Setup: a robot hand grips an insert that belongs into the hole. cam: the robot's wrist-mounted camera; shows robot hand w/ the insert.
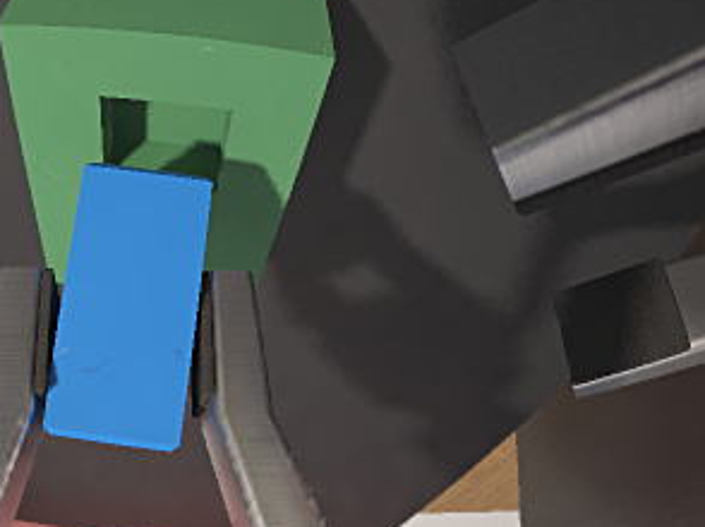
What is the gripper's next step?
Swing the insert's rear end 18.7° to the near side, pivoting on its tip. Turn it 2.2° counterclockwise, as seen from its rear end. Shift the insert 0.002 m right and 0.002 m to the far side. Then guide it straight in.
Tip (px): (147, 188)
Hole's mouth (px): (163, 147)
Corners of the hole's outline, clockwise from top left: (99, 96), (232, 110), (217, 192), (103, 179)
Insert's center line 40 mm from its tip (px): (117, 404)
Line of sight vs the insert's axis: 69.9°
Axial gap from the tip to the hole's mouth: 0.012 m
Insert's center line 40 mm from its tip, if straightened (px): (115, 391)
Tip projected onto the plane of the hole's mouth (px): (155, 140)
